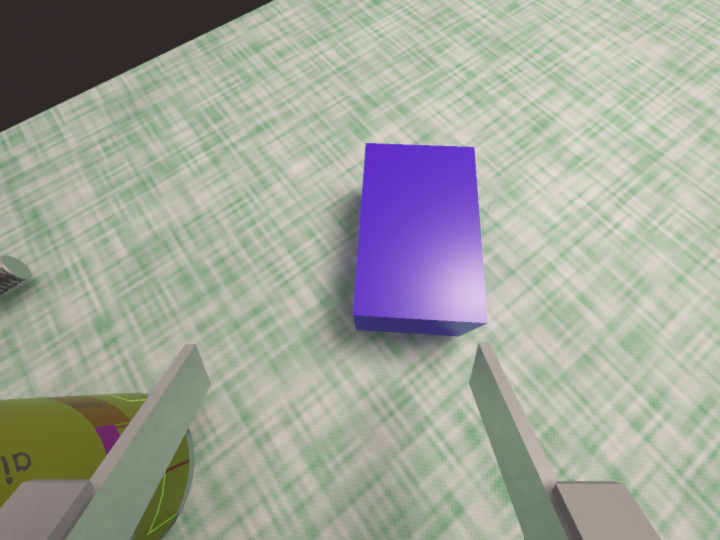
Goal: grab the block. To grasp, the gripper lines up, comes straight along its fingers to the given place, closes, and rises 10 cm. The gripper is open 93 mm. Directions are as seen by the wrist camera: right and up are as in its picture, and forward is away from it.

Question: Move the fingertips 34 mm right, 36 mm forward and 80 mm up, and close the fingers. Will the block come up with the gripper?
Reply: No.
